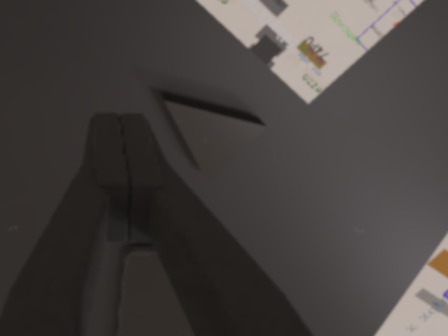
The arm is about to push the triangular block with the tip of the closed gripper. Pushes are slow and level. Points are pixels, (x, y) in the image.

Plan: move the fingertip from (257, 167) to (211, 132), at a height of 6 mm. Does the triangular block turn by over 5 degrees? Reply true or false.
false
